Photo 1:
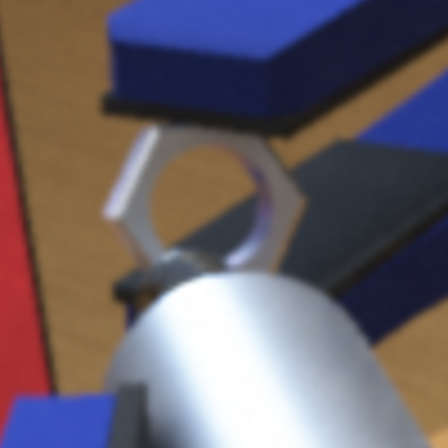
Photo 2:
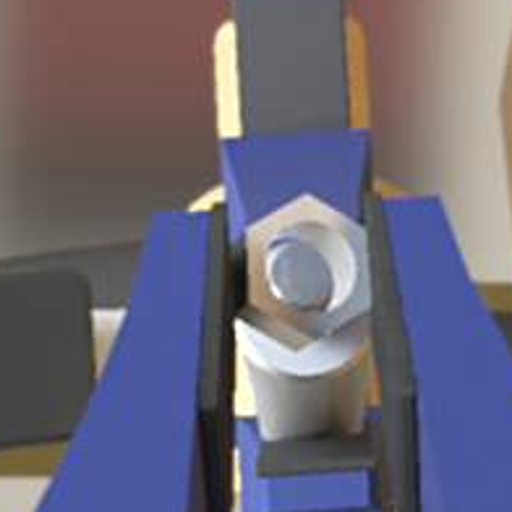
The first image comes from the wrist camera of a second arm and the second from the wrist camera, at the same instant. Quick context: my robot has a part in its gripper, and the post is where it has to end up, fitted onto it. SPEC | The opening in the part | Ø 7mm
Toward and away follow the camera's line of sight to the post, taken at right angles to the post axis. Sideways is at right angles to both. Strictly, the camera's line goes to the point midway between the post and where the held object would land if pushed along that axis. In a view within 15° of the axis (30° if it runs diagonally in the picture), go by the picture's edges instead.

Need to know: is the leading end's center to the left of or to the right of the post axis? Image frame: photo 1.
right

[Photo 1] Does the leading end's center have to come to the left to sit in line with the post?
yes

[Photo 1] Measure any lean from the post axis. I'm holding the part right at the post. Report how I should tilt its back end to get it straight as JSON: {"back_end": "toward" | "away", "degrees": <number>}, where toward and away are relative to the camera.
{"back_end": "toward", "degrees": 17}

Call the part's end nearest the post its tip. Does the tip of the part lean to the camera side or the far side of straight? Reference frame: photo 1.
It leans to the camera side, by 17°.
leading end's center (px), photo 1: (211, 207)
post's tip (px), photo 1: (188, 300)
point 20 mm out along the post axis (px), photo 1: (129, 179)
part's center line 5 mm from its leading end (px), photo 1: (199, 206)
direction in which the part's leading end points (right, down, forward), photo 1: [0.24, 0.02, -0.97]
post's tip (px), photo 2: (304, 273)
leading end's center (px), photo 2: (290, 282)
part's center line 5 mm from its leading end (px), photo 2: (310, 266)
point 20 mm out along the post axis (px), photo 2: (301, 206)
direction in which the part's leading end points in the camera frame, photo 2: [-0.36, 0.32, 0.88]
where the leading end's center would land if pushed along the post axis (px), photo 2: (293, 312)
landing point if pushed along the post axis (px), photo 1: (248, 273)

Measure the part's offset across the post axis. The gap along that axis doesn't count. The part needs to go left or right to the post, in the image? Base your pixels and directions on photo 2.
Right

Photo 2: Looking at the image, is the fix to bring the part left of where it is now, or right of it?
The fix is to bring it right.

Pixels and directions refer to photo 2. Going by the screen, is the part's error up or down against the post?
The error is down on the screen.

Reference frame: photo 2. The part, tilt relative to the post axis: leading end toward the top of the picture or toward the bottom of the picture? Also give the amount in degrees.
1 degree down
